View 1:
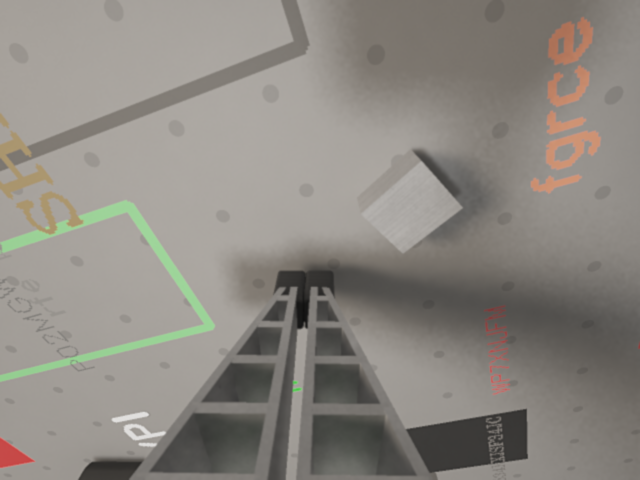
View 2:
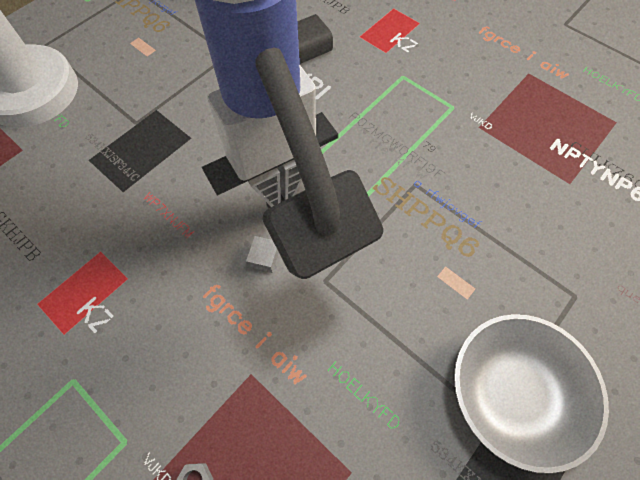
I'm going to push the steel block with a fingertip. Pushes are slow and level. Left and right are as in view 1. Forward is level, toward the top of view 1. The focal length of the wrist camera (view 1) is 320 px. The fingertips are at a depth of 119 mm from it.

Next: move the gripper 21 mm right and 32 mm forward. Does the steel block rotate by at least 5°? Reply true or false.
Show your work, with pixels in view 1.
The push goes from [306, 284] to [370, 204].
In view 1, it goes mostly up.
The center of mass is at [406, 202].
The push's line passes left of the center of mass.
Pushing up, left of the center of mass, turns it clockwise.
Answer: true
